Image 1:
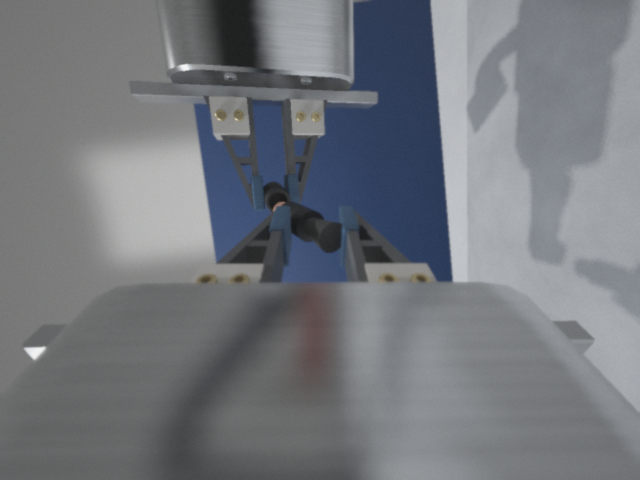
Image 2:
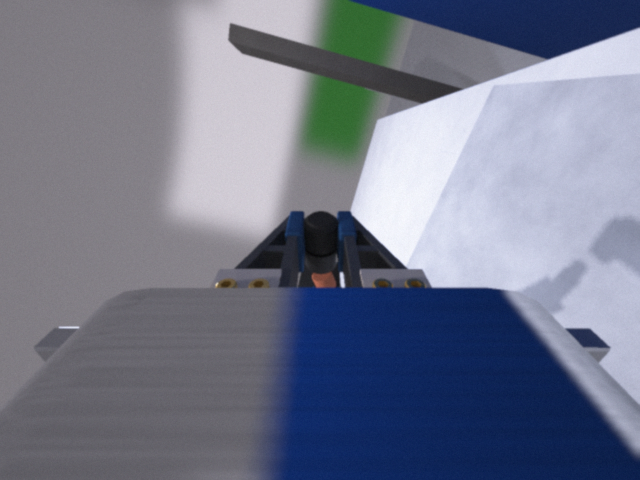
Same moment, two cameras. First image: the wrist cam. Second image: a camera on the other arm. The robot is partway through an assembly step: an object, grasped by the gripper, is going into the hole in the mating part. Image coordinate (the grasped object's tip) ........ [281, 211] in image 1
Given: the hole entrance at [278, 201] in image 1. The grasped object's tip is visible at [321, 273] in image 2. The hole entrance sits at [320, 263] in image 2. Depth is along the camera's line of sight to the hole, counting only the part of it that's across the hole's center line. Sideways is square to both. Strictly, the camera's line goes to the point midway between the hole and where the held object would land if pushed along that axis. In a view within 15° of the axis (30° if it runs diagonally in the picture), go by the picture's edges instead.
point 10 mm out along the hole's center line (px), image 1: [281, 206]
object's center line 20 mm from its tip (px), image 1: [301, 221]
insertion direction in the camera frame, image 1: [-0.27, -0.37, 0.89]
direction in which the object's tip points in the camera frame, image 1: [-0.54, -0.31, 0.79]
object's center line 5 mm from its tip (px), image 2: [324, 280]
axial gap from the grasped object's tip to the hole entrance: 9.3 mm
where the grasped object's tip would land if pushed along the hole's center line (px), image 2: [321, 259]
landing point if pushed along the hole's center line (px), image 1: [279, 206]
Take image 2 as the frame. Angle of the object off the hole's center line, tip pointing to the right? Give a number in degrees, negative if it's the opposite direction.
-17
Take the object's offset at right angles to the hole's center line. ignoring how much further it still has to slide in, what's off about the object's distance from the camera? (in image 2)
it's too far
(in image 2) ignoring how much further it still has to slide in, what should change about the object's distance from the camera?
make it closer
